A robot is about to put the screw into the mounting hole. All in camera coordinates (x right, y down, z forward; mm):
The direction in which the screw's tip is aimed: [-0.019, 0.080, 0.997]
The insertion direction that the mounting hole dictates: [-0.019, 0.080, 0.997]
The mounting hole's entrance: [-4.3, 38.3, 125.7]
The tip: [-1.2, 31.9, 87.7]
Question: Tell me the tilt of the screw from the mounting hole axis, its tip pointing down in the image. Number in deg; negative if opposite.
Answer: 0
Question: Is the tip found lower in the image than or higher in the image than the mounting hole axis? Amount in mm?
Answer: 3.3 mm higher
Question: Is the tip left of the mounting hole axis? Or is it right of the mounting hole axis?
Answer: Right
